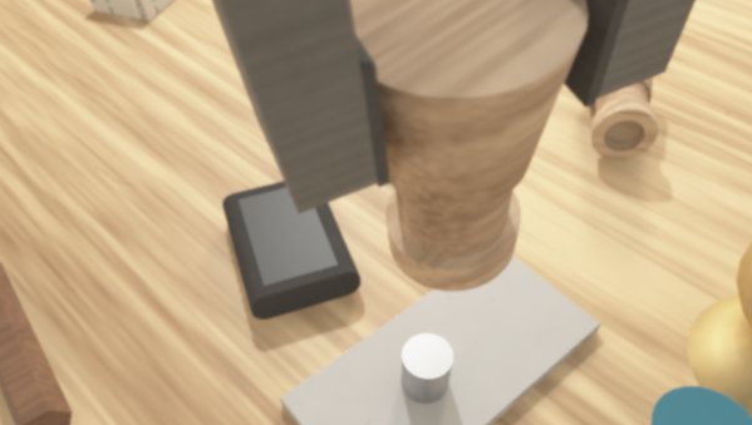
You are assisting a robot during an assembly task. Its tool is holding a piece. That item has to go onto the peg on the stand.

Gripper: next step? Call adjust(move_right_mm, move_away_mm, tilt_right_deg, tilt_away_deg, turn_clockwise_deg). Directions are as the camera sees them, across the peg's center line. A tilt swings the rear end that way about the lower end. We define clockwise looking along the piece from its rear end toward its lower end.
adjust(-2.6, 4.0, 3, 7, 0)
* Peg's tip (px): [427, 355]
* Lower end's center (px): [451, 237]
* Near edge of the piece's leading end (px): [446, 292]
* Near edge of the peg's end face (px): [424, 378]
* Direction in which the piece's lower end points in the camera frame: [0.08, 0.49, 0.87]
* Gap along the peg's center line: 59.8 mm
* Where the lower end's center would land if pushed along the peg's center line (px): [434, 367]
